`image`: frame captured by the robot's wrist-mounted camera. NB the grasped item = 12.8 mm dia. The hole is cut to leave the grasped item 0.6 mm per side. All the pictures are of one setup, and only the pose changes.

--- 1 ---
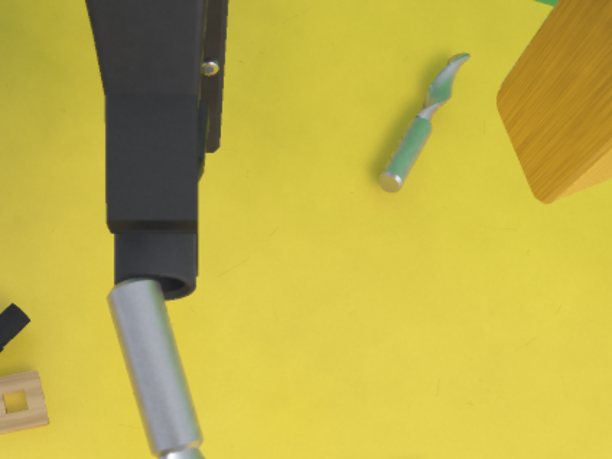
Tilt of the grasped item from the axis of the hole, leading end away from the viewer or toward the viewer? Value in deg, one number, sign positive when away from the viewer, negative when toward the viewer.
-0.5
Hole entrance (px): [155, 288]

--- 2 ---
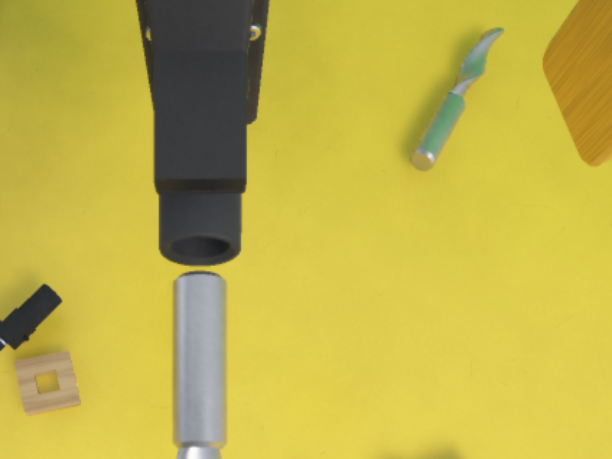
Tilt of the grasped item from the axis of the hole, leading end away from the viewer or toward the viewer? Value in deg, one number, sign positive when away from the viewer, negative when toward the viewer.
0.0
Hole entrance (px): [200, 251]

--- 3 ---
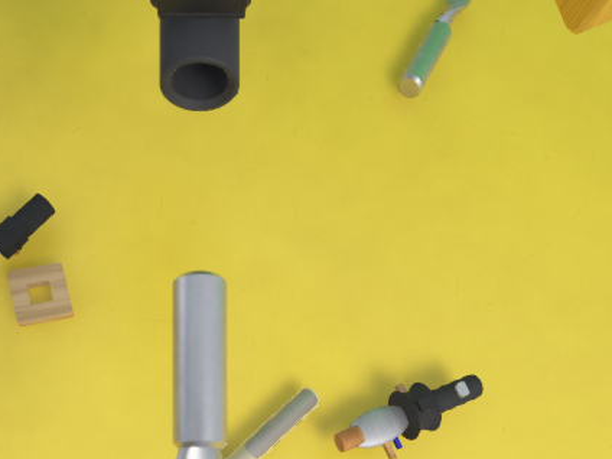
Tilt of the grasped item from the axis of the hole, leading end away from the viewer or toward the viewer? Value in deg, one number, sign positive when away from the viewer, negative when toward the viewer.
0.0
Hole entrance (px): [199, 87]
